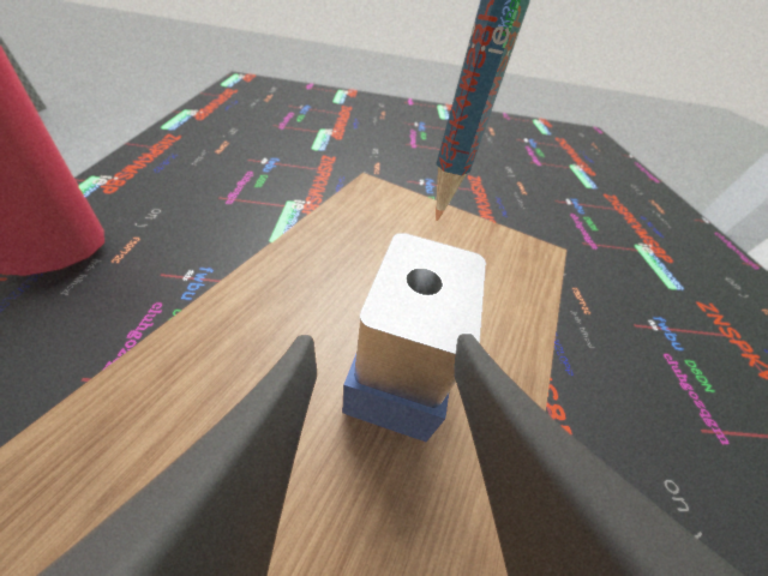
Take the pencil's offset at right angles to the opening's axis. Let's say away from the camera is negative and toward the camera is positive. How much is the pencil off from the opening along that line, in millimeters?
-3.4 mm
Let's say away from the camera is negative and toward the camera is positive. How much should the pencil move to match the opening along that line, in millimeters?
+3.4 mm
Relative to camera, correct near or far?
Near
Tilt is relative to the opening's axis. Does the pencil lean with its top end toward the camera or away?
away
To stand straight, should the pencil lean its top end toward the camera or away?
toward
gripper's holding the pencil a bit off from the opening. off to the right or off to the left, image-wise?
to the left
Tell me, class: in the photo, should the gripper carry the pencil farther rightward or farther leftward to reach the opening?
It should carry it farther rightward.
